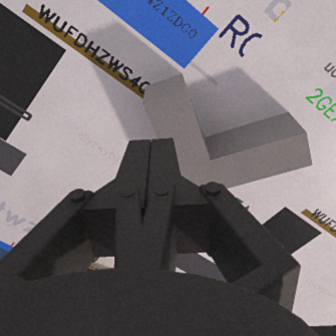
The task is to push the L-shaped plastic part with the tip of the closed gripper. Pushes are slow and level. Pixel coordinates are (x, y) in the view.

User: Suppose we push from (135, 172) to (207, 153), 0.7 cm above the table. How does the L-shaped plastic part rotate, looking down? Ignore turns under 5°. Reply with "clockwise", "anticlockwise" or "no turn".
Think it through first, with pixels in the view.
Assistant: In the view, it goes mostly right.
The center of mass is at (215, 143). Projected to the push's height, it's at (213, 137).
The push's line passes below the center of mass.
Pushing right, below the center of mass, turns it counterclockwise.
Answer: anticlockwise
